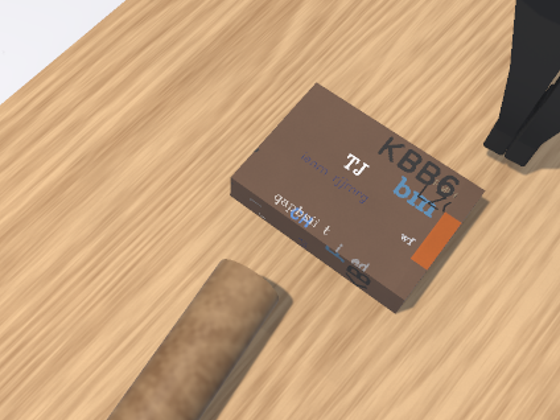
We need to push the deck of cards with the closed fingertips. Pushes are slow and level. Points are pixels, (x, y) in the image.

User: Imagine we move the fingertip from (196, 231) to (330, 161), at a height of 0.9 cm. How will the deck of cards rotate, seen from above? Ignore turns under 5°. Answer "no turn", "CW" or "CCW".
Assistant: CW
